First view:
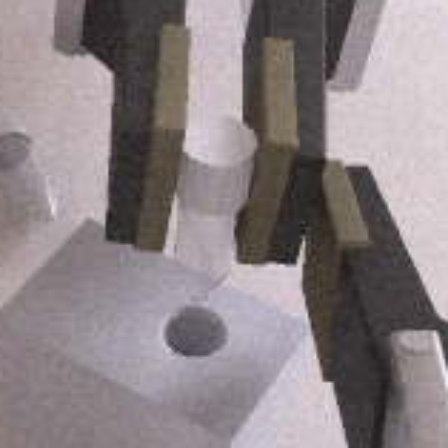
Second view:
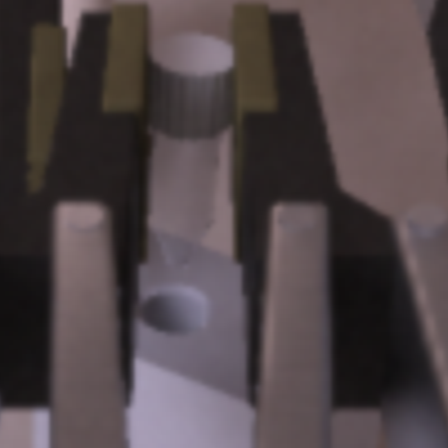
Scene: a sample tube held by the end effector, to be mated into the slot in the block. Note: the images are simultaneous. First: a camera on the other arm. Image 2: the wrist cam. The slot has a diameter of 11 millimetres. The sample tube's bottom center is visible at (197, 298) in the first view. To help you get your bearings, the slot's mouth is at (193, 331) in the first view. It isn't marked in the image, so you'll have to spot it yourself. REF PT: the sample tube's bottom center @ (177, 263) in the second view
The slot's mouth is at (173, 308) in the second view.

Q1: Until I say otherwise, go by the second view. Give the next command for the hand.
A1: It's lined up and straight, so guide it straight in.
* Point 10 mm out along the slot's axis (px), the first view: (197, 295)
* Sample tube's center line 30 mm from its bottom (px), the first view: (213, 175)
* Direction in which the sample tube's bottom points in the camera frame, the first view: [-0.04, 0.71, 0.71]
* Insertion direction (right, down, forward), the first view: [-0.04, 0.71, 0.71]
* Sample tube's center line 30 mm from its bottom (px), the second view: (189, 99)
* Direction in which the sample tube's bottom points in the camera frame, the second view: [-0.07, 0.87, 0.49]
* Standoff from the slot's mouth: 9.2 mm
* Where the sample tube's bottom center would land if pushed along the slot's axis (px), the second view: (173, 308)
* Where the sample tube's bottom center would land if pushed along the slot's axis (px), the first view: (193, 331)

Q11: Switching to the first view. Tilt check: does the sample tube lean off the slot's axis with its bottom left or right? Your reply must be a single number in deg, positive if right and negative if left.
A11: 0
